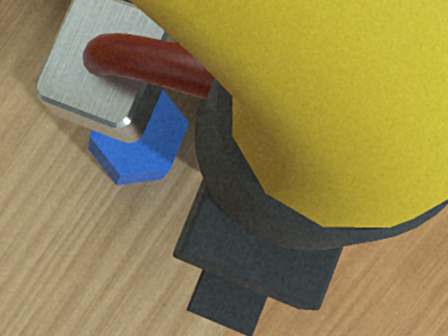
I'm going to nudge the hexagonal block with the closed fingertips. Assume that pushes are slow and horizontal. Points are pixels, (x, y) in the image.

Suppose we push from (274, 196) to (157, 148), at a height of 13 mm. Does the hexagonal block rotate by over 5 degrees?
No.
